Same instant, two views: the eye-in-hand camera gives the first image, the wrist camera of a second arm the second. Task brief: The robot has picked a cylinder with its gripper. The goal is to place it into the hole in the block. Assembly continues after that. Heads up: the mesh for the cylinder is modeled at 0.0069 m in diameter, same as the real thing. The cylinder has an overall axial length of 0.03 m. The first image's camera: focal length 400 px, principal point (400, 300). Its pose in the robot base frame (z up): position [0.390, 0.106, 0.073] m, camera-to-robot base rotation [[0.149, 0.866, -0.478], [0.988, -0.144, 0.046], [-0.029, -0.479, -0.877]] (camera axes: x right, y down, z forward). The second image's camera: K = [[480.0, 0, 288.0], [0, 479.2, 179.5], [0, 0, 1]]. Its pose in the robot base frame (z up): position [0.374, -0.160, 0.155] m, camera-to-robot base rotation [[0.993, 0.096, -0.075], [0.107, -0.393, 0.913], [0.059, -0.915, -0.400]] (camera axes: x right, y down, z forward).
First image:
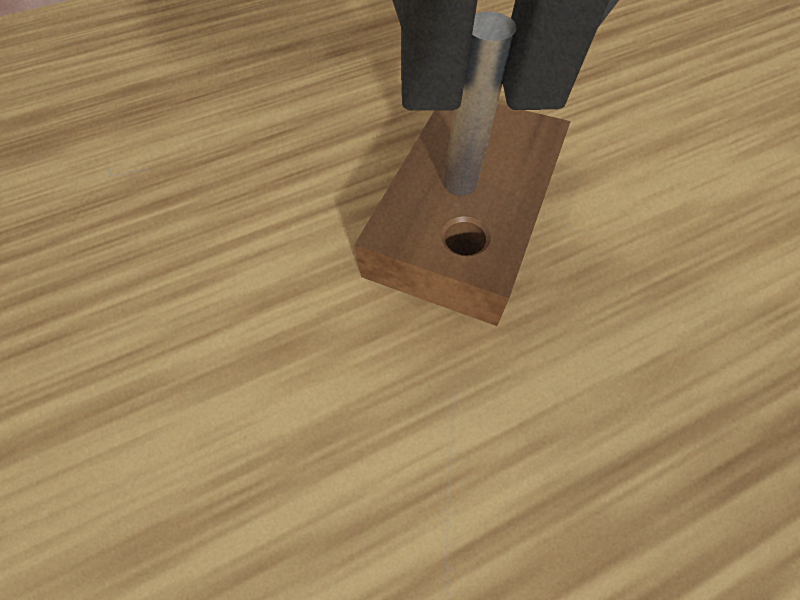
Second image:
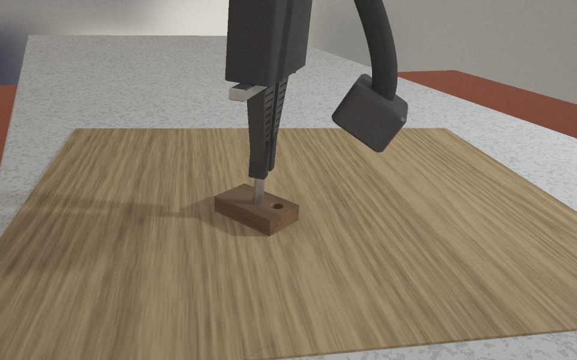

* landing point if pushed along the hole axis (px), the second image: (257, 202)
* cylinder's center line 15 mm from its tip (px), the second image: (259, 181)
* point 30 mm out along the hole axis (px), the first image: (493, 86)
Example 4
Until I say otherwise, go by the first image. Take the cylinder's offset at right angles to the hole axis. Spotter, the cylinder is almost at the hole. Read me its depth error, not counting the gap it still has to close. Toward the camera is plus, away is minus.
-13.1 mm
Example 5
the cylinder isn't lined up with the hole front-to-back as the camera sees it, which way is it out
back, away from the camera
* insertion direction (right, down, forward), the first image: [0.03, 0.48, 0.88]
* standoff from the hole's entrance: 0.3 mm
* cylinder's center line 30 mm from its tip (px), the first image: (490, 28)
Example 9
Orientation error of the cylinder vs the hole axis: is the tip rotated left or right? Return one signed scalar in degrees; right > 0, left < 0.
-2
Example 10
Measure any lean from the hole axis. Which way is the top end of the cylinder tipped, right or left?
It's tipped right.
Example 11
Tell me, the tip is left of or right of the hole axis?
left
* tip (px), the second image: (257, 202)
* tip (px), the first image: (460, 182)
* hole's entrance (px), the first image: (465, 235)
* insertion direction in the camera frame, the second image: [-0.06, 0.91, 0.40]
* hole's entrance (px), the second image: (276, 205)
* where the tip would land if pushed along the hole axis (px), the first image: (460, 183)
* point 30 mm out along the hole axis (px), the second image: (279, 163)
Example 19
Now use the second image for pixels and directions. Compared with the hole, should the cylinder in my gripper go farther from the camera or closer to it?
It should go closer to the camera.
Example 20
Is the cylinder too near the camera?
No
